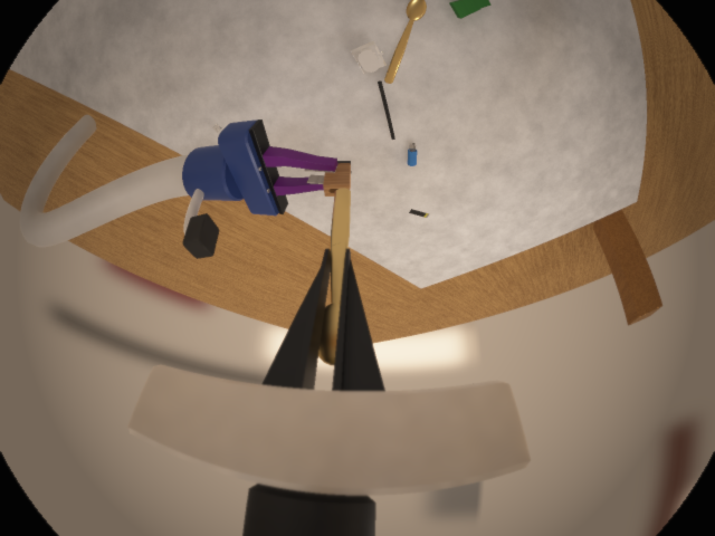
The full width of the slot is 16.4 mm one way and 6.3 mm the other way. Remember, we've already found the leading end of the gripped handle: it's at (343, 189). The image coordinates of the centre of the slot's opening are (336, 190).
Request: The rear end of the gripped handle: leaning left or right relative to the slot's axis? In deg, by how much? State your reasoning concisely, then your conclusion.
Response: Leading end at (343, 189)
50 mm back along its center line: (340, 227)
If it were straight, that would be at (340, 230)
The difference has a component of 0.3 px left
At about 1.22 px/mm, that's 0.3 / 1.22 = 0.2 mm
Its rear end leans asin(0.2 / 50) = 0° that way
=> 0 deg

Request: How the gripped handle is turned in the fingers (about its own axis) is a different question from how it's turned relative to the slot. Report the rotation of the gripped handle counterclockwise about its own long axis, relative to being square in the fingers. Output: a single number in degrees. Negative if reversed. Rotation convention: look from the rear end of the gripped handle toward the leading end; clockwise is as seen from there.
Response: 0

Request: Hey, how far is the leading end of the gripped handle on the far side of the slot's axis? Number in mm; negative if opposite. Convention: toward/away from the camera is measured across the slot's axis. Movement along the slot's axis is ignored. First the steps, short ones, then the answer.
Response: Leading end at (343, 189), slot at (336, 190)
Gap along the axis ≈ 10.8 mm
Pushed straight in, it lands at (343, 182)
Its miss has a component of 9.0 px toward the camera
Scale that way ≈ 0.73 px/mm
Offset = 9.0 / 0.73 = 12.3 mm
=> -12.3

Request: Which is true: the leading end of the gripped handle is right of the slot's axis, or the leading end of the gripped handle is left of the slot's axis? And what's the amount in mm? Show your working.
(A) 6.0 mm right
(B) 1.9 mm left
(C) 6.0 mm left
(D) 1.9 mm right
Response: Leading end at (343, 189), slot at (336, 190)
Gap along the axis ≈ 10.8 mm
Pushed straight in, it lands at (343, 182)
Its miss has a component of 6.0 px right
Scale that way ≈ 1.0 px/mm
Offset = 6.0 / 1.0 = 6.0 mm
=> A

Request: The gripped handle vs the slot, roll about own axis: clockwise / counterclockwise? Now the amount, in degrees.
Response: 0 deg
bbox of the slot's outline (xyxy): [328, 188, 344, 193]
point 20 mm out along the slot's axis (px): (335, 204)
